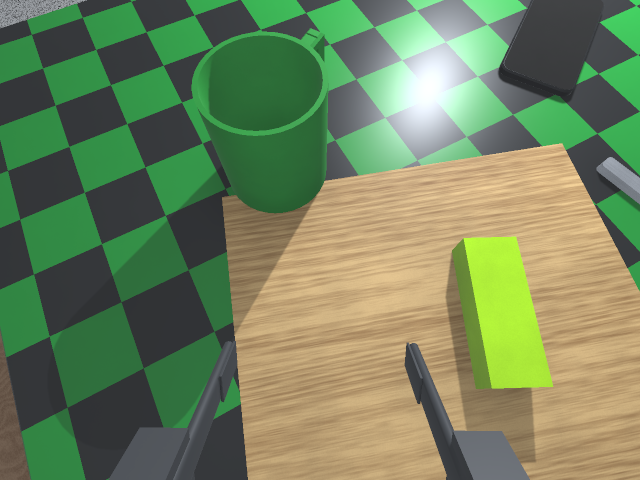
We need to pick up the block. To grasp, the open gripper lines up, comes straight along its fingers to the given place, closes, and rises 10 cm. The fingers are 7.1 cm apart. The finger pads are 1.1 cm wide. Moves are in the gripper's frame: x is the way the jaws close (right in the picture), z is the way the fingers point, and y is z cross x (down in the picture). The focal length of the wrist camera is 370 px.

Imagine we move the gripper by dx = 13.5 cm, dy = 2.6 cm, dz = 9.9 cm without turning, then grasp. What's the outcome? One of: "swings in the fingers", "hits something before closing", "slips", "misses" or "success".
success

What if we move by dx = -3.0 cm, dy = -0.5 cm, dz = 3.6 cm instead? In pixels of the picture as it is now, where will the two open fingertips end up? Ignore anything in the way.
[193, 301] and [332, 302]

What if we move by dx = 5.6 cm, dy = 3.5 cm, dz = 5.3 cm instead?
[356, 350] and [477, 351]

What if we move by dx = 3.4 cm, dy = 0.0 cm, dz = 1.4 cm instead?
[317, 334] and [473, 335]

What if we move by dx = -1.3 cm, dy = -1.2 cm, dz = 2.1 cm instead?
[217, 303] and [370, 304]
